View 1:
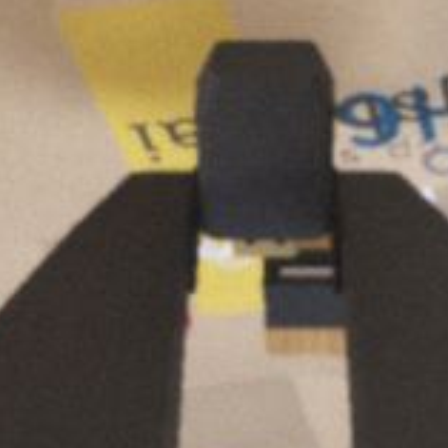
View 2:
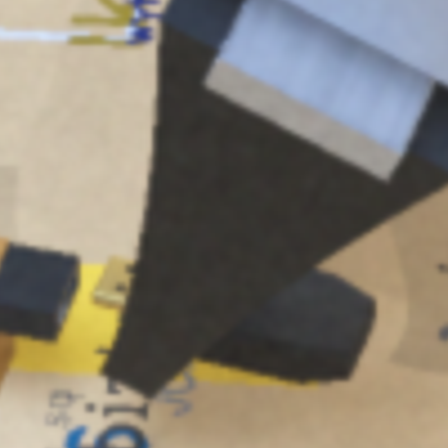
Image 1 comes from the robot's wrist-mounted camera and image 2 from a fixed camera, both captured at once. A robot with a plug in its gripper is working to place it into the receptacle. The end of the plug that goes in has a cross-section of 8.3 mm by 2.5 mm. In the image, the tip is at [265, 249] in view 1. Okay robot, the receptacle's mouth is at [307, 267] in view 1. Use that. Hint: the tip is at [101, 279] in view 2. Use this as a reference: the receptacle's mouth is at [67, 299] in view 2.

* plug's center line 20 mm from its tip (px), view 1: [265, 150]
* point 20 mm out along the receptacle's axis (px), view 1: [300, 169]
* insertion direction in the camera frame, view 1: [0.06, 0.69, 0.72]
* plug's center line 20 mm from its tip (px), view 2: [246, 312]
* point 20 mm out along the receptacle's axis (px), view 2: [216, 326]
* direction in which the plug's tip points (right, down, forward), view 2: [-0.94, -0.24, 0.26]
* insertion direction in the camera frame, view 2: [-0.96, -0.20, 0.21]
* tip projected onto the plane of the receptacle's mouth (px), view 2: [79, 275]
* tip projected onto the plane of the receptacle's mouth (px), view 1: [266, 263]
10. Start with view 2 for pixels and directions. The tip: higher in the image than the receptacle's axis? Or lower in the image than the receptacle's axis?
higher
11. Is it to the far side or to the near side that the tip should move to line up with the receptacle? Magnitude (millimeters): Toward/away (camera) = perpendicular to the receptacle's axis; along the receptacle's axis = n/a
3.9 mm to the near side
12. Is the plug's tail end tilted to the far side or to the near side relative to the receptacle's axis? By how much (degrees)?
2.8° to the near side
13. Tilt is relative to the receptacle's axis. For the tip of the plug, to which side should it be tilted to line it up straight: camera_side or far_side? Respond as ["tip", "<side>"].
["tip", "camera_side"]
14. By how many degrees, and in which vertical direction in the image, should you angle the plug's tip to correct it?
2.3° down
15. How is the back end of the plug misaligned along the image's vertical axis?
Tilted down
